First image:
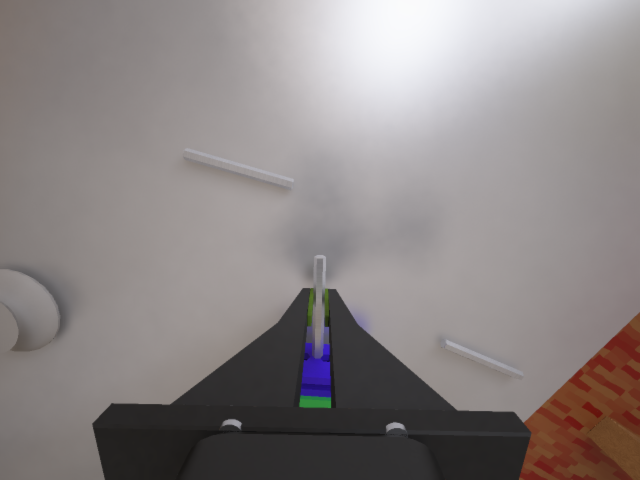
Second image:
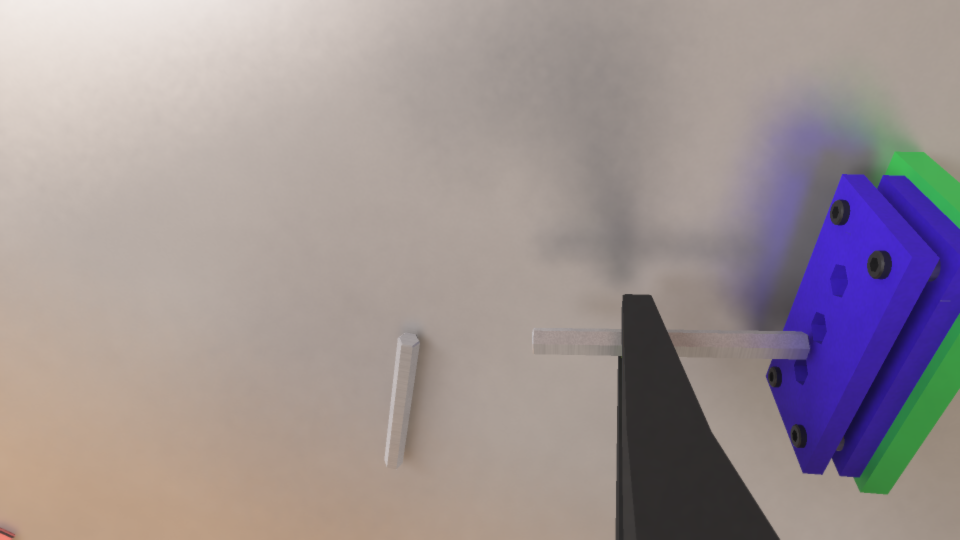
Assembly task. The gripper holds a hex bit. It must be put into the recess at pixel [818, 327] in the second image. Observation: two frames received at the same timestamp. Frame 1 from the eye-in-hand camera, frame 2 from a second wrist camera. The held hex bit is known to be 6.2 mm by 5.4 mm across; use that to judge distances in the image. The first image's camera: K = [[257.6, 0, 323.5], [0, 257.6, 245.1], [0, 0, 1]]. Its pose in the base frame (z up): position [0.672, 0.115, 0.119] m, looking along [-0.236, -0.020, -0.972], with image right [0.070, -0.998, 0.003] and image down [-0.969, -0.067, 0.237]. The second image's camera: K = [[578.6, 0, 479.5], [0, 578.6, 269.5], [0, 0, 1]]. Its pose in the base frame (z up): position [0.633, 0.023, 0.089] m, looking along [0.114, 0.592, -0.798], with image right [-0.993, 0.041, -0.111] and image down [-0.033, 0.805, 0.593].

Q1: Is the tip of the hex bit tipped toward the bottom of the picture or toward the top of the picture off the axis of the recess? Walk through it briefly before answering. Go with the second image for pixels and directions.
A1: Tip at (805, 345)
50 mm back along its center line: (568, 341)
If it were straight, that would be at (569, 332)
The difference has a component of 9.0 px toward the bottom of the picture
At about 4.48 px/mm, that's 9.0 / 4.48 = 2.0 mm
Its back end leans asin(2.0 / 50) = 2° that way, so its tip points toward the top of the picture
Answer: Up

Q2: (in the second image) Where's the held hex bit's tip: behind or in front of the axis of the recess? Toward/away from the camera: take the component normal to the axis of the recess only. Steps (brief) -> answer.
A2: The second image: tip at (805, 345), recess at (818, 327)
The first image: tip at (317, 355), recess at (326, 358)
Let g be the gap along the axis, d the offset away from the second image's camera, and s the offset downward in the second image
s ≈ 3.8 mm
In the second image it looks 2.4 mm out along the axis: 0.91 g + 0.41 d - 0.01 s = 2.4
In the first image it looks -5.0 mm across the axis (right is positive): -0.72 d - 0.7 s = -5.0
Solving: g = 1.2 mm, d = 3.3 mm
Answer: Behind

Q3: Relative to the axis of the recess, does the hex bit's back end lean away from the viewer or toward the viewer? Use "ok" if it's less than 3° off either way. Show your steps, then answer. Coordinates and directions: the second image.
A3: If it were straight, the hex bit would be seen about 67° from end-on
It's seen about 69° from end-on
Its back end leans 69 - 67 = 2° away from the viewer, so its tip points toward the viewer
Answer: ok

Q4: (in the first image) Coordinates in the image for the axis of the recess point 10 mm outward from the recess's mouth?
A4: (327, 342)

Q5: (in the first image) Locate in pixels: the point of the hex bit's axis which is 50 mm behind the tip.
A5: (319, 271)

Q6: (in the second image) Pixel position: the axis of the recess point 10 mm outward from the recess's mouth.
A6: (768, 325)

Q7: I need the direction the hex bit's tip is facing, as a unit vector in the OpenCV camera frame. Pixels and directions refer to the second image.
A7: [0.99, 0.00, -0.14]

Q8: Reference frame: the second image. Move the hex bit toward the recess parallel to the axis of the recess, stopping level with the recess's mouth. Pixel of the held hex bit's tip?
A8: (811, 345)

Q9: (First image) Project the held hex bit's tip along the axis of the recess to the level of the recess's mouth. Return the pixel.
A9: (317, 357)
